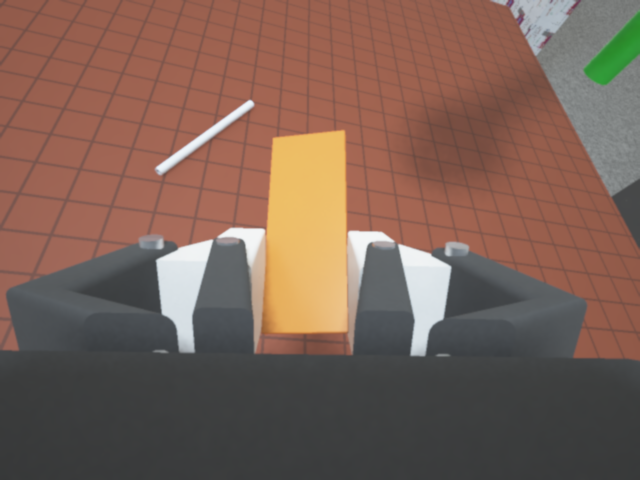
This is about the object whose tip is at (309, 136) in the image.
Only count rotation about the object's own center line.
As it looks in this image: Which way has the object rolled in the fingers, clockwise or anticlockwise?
anticlockwise
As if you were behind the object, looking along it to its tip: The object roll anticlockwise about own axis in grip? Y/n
yes
